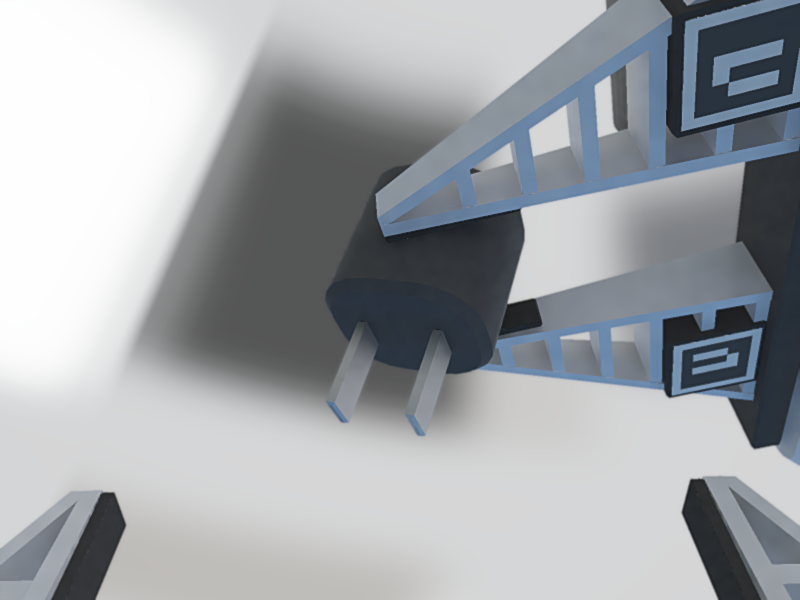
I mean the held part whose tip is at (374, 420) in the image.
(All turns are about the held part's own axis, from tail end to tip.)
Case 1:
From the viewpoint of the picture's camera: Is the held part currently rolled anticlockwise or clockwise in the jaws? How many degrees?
0 degrees
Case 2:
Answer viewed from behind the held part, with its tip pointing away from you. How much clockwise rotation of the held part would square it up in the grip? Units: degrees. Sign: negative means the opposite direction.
0
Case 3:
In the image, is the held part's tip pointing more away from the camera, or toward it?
toward
